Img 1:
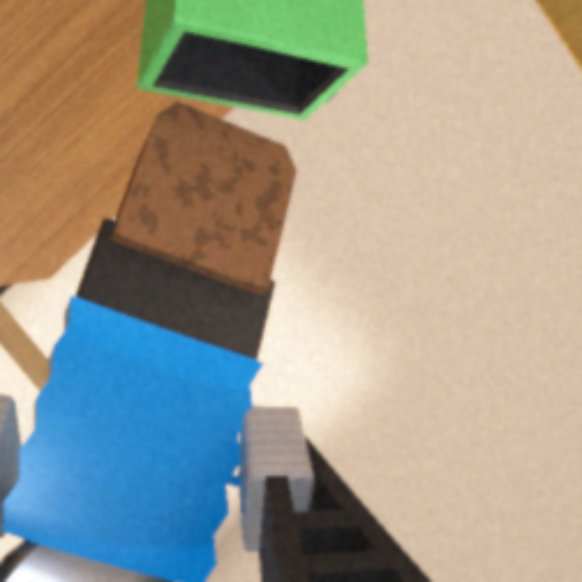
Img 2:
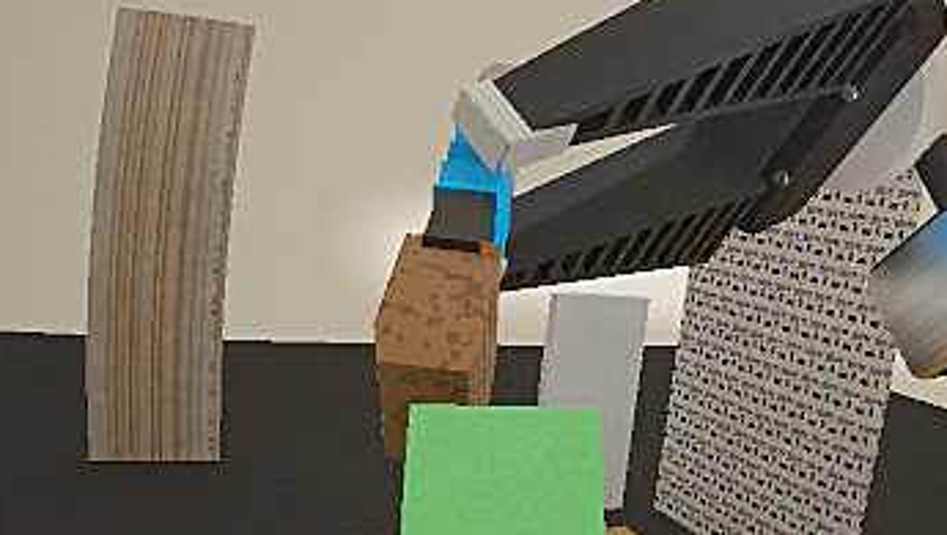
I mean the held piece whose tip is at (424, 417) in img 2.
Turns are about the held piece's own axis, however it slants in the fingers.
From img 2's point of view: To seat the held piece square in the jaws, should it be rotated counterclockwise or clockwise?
clockwise
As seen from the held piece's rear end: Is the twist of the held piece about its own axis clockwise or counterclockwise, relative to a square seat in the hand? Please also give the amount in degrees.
16 degrees clockwise
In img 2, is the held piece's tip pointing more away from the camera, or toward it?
toward
